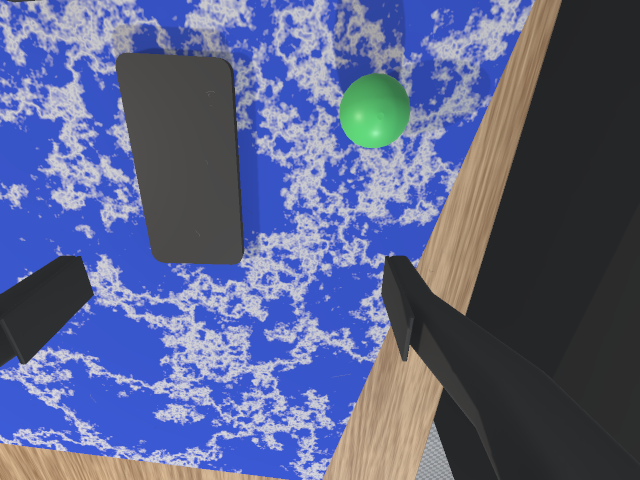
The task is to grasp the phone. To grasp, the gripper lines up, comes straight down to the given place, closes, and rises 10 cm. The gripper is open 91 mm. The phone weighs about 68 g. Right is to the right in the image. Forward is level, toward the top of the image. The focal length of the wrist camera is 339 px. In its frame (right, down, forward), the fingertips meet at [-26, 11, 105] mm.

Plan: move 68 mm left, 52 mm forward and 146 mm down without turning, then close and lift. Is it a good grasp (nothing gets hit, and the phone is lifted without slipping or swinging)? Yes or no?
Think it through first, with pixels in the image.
Open fingertips: [91, 80] and [238, 82]
Their height above the table: 5 mm
Way in: clear.
The fingers overlap it by 4 mm from their tips.
Width at the pads: 68 mm
Once gripped, the pads press on it head-on.
Weight: about 68 g
Center of mass: [188, 171], 57 mm horizontally from the middle of where it's gripped
The pads can hold that.
Answer: Yes

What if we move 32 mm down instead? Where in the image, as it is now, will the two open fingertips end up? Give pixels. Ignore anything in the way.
[136, 231] and [367, 232]

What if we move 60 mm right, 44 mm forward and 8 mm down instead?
[279, 121] and [602, 124]

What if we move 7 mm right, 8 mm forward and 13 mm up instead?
[76, 275] and [420, 275]

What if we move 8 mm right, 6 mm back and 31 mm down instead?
[159, 247] and [387, 248]
